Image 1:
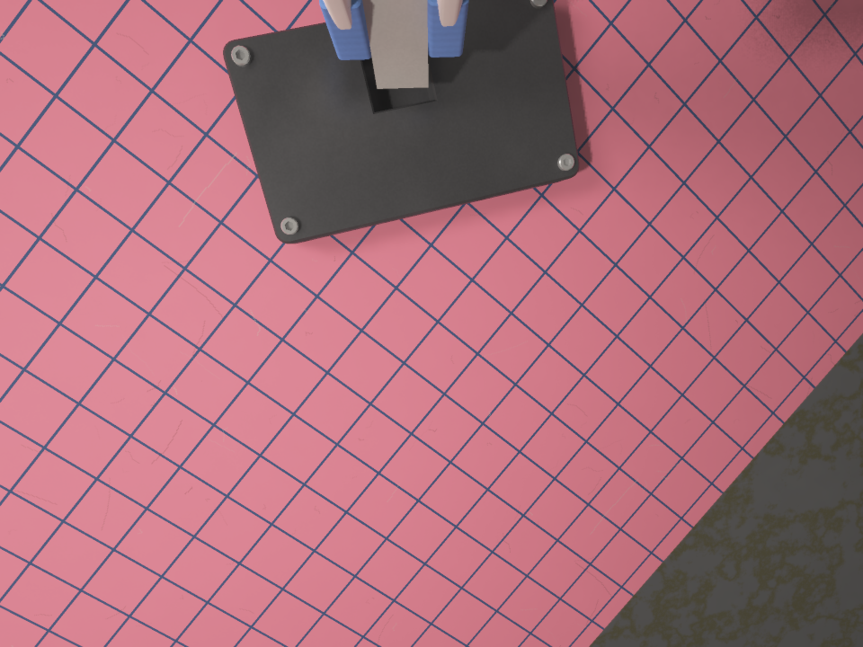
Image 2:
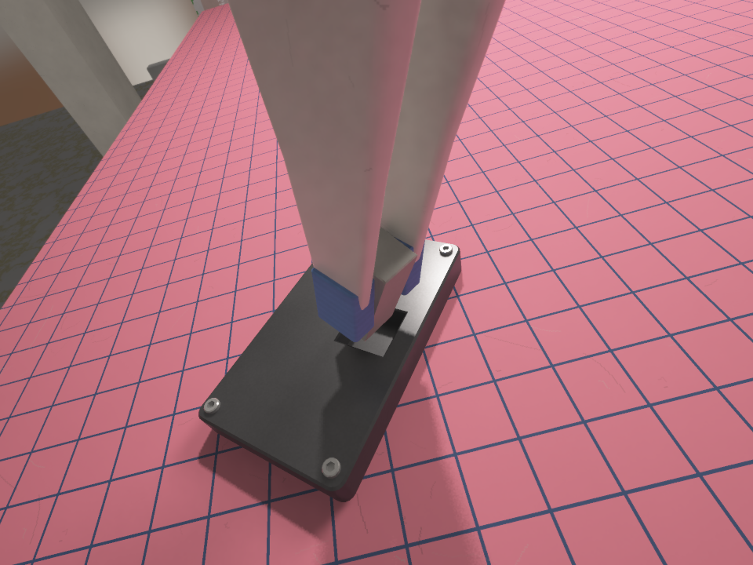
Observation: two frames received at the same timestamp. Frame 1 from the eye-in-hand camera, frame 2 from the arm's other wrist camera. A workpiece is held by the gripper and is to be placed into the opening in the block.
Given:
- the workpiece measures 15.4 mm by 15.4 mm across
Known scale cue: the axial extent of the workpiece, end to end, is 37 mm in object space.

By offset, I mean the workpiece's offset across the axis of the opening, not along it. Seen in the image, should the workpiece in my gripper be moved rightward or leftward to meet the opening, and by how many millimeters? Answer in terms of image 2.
Rightward, 1 mm
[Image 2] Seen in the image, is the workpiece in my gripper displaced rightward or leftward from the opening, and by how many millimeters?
Leftward, 1 mm
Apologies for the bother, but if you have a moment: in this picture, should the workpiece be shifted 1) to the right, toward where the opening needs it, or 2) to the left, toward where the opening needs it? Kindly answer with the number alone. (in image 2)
1
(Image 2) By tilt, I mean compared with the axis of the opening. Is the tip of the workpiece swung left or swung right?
It's swung left.
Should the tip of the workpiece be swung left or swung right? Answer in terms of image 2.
It should be swung right.
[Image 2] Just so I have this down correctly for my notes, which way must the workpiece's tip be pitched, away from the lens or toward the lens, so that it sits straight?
Toward
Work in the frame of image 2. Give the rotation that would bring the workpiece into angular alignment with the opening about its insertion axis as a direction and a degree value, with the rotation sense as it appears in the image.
anticlockwise 13 deg
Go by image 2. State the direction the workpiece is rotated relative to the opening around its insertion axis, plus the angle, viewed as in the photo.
clockwise, 13°
